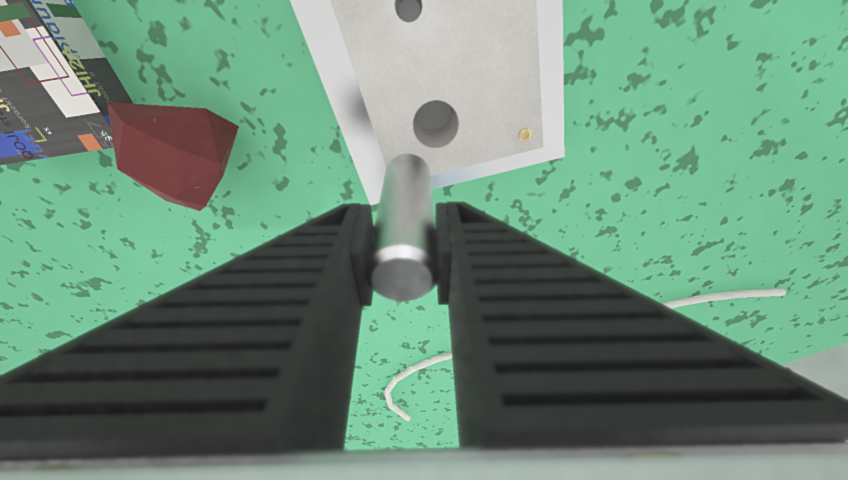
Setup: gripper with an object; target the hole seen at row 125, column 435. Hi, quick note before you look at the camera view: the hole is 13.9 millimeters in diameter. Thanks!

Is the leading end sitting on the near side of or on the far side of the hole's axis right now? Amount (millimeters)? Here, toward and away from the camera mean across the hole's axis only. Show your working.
Leading end at (408, 173), hole at (435, 125)
Gap along the axis ≈ 6.5 mm
Pushed straight in, it lands at (408, 166)
Its miss has a component of 38.8 px to the far side
Scale that way ≈ 3.21 px/mm
Offset = 38.8 / 3.21 = 12.1 mm
Answer: Far side, 12.1 mm
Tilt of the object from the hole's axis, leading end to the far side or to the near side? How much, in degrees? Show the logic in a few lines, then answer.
If it were straight, the object would be seen about 21° from end-on
It's seen about 23° from end-on
Its rear end leans 23 - 21 = 2° to the far side, so its leading end points to the near side
Answer: Near side, 2 degrees
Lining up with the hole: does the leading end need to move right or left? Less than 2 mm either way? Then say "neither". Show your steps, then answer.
Leading end at (408, 173), hole at (435, 125)
Gap along the axis ≈ 6.5 mm
Pushed straight in, it lands at (408, 166)
Its miss has a component of 30.3 px left
Scale that way ≈ 3.21 px/mm
Offset = 30.3 / 3.21 = 9.4 mm
Answer: Right
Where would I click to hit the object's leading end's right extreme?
(425, 172)
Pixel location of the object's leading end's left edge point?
(390, 174)
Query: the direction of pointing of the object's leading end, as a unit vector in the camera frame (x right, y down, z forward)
[-0.02, -0.58, 0.82]
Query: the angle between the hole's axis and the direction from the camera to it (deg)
13 degrees
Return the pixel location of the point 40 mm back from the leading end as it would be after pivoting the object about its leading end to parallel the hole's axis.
(404, 248)
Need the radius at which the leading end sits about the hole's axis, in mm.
15.3 mm
